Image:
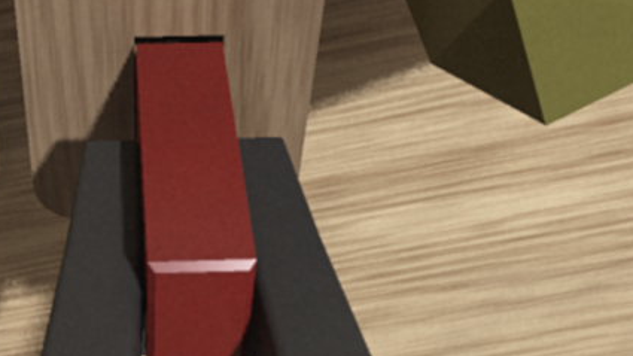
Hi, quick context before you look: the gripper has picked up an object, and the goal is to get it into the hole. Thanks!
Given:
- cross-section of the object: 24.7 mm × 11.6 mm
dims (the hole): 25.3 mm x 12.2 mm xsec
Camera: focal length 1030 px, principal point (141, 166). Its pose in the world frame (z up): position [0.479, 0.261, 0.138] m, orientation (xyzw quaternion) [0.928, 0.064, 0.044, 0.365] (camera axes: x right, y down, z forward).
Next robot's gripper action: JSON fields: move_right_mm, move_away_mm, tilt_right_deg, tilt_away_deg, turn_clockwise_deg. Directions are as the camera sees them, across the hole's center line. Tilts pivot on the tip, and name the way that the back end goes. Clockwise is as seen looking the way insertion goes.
{"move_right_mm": 0.0, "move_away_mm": -0.3, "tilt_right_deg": 0, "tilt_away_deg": 0, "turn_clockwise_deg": 0}

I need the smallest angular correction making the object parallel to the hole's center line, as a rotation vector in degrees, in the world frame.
[0, 0, 0]

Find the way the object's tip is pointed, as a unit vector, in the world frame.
[0.00, 0.00, -1.00]

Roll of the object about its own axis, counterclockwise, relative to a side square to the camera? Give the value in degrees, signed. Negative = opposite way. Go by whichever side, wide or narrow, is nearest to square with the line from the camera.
-5

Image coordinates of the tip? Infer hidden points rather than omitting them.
(177, 110)

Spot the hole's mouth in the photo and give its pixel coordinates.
(177, 108)

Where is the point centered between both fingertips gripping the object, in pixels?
(182, 184)

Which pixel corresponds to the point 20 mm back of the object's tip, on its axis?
(186, 210)

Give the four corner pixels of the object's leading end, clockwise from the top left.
(142, 45), (215, 43), (208, 168), (142, 170)

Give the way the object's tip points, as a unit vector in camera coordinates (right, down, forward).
[-0.04, -0.68, 0.73]

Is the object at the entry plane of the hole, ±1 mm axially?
Yes

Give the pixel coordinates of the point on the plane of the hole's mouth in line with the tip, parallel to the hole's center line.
(177, 109)
